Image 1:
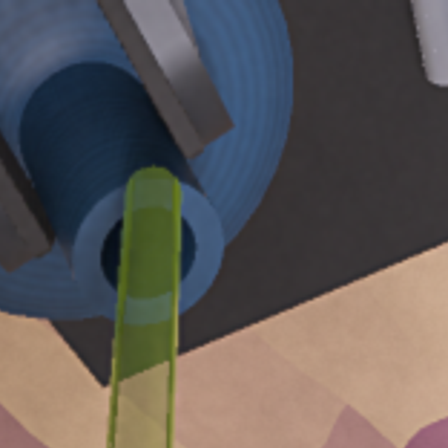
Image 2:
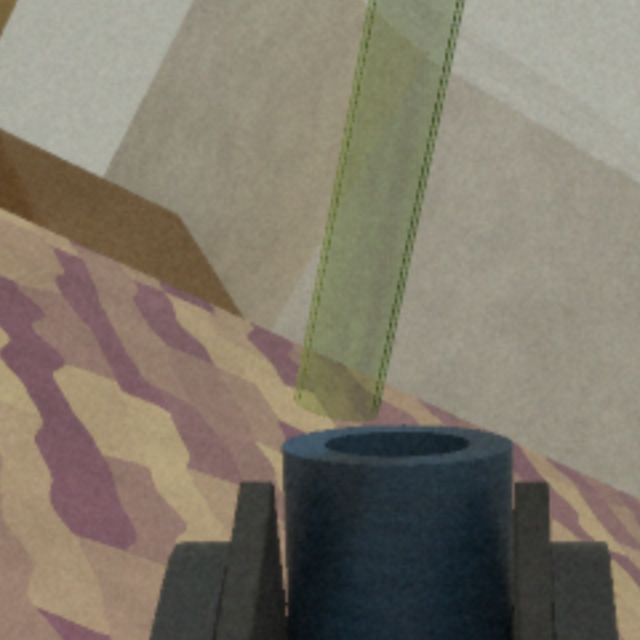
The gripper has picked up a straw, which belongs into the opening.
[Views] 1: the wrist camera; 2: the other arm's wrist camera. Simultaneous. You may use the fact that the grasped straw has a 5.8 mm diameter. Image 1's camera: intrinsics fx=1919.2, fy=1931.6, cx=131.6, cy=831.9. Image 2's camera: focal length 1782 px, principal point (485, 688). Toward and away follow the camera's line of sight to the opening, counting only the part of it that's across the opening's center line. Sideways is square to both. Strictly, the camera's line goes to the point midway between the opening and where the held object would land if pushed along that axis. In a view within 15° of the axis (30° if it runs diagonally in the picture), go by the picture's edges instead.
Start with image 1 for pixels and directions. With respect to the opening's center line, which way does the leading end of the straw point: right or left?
Right
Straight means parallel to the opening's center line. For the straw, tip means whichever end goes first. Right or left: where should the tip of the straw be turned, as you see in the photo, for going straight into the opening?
left
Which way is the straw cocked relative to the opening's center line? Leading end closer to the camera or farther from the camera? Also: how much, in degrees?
Farther, 7°
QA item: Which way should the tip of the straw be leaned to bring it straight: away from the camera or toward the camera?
The tip should be leaned 7° toward the camera.
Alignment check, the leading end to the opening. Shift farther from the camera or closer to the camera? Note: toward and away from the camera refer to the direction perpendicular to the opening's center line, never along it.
Farther
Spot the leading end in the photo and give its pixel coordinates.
(153, 194)
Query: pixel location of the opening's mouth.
(148, 253)
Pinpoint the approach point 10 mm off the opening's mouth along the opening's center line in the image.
(170, 298)
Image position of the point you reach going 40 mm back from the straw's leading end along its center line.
(142, 399)
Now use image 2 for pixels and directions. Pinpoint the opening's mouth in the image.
(397, 443)
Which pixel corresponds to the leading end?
(336, 406)
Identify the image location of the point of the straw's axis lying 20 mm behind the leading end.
(396, 105)
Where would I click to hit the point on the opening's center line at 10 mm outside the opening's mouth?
(395, 302)
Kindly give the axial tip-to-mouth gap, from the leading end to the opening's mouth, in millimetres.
3.9 mm
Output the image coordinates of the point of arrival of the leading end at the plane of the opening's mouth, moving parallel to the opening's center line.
(337, 463)
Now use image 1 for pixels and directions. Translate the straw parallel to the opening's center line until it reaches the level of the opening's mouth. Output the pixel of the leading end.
(145, 177)
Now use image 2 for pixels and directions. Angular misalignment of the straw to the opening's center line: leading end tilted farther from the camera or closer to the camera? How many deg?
Farther, 8°
